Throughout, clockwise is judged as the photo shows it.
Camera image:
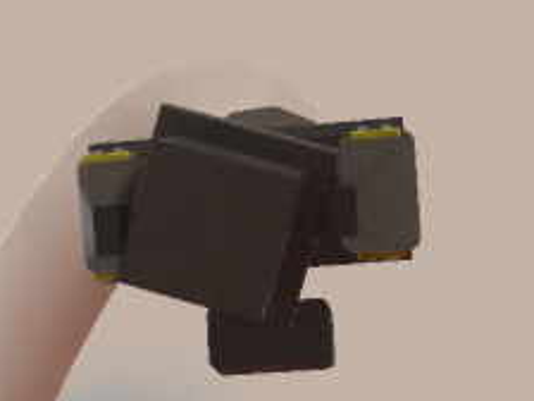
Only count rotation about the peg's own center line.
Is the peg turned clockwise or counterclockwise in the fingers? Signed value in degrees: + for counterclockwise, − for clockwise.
-20
